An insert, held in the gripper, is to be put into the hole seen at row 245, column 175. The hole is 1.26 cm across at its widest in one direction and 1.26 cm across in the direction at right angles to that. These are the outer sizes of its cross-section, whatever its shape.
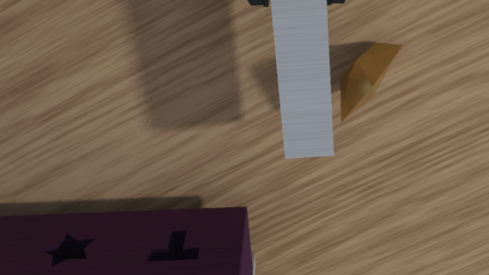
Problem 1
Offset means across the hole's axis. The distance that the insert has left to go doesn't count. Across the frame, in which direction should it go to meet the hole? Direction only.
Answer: left
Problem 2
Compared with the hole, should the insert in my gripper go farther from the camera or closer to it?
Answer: It should go closer to the camera.
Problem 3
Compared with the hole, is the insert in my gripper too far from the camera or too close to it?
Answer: It's too far from the camera.
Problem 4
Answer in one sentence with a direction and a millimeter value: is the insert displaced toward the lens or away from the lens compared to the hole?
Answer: It is displaced 3.1 mm away from the lens.
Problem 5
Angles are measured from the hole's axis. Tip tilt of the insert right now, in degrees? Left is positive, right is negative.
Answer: -2°
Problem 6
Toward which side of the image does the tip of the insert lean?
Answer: Right
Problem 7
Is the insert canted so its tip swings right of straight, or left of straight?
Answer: Right
